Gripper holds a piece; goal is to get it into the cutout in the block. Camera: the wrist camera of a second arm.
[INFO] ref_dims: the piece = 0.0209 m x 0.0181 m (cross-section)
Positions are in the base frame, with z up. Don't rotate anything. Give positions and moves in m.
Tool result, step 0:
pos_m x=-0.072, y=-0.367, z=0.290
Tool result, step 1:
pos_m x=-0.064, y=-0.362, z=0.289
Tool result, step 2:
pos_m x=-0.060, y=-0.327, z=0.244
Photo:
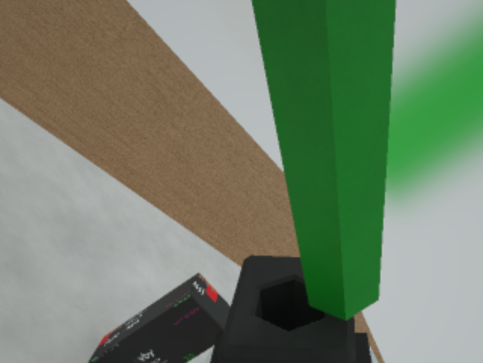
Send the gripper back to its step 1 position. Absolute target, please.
x=-0.064, y=-0.362, z=0.289
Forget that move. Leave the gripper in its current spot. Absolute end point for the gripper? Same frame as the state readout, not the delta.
x=-0.060, y=-0.327, z=0.244
